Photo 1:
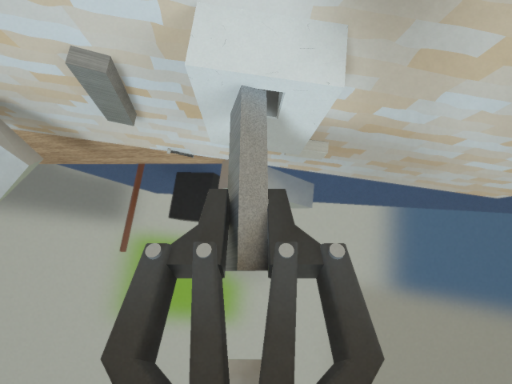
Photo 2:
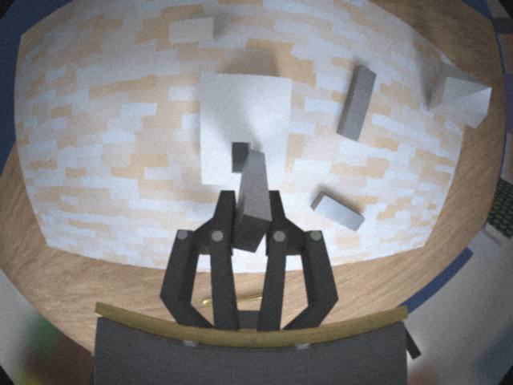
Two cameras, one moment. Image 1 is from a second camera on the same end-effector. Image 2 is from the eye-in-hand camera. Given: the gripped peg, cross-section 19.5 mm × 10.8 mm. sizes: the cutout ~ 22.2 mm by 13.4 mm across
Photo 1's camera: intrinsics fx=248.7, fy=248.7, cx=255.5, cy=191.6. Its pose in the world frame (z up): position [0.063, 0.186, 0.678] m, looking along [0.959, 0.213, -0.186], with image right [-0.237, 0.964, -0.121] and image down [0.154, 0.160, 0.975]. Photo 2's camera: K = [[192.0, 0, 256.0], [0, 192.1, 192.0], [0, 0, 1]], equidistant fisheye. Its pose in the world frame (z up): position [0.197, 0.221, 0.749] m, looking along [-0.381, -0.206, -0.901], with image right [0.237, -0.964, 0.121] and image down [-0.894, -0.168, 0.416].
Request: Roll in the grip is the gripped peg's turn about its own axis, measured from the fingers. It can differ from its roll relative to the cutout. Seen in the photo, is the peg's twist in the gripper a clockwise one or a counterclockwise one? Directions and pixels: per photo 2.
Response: It's a clockwise twist.
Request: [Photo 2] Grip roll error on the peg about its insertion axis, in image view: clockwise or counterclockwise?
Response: clockwise
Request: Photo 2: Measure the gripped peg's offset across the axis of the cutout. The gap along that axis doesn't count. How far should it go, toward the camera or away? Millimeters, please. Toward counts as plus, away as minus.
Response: +6 mm
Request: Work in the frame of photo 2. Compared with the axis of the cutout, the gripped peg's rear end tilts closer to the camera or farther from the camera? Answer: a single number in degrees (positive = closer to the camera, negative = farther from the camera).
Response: -5
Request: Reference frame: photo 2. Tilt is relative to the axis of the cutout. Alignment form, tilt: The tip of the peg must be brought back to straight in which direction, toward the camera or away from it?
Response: The tip must be brought back 5° away from the camera.
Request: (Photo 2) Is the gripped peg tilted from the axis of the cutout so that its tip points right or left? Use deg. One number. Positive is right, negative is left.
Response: +8
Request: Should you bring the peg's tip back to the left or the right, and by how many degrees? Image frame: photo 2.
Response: The left, 8°
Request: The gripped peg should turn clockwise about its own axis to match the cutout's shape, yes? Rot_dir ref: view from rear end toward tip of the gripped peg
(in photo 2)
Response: No
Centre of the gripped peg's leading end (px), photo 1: (247, 102)
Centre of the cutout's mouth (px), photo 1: (265, 105)
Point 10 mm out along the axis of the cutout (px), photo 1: (262, 125)
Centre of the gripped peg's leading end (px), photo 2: (252, 163)
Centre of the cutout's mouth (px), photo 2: (241, 157)
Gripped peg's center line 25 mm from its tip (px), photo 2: (252, 179)
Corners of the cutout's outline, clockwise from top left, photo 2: (232, 142), (251, 142), (250, 172), (231, 172)
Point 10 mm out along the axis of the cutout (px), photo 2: (242, 161)
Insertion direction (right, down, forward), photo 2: [-0.12, -0.42, 0.90]
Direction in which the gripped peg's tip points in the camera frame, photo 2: [0.00, -0.53, 0.85]
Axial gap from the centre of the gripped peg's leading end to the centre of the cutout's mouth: 2 mm
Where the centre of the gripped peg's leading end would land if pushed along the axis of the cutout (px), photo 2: (252, 162)
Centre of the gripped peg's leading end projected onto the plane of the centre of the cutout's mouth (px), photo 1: (247, 98)
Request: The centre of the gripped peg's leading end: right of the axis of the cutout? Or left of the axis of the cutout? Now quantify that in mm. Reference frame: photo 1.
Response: 8 mm left
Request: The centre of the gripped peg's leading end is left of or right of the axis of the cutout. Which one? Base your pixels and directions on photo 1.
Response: Left
